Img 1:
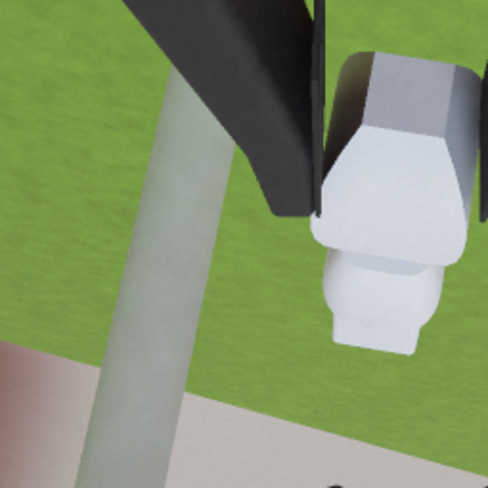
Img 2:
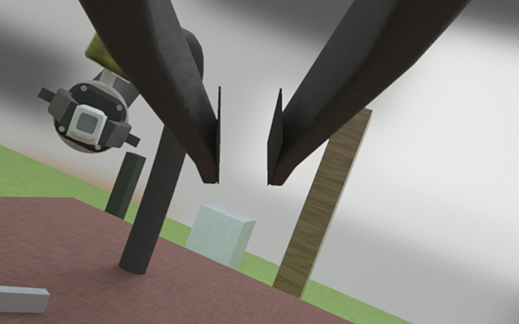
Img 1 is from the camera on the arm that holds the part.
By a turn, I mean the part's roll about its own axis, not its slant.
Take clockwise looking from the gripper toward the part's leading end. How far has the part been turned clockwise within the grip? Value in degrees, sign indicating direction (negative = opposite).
+8

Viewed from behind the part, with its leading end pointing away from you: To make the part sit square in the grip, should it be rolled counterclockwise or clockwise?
Counterclockwise

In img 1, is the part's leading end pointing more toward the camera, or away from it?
Away
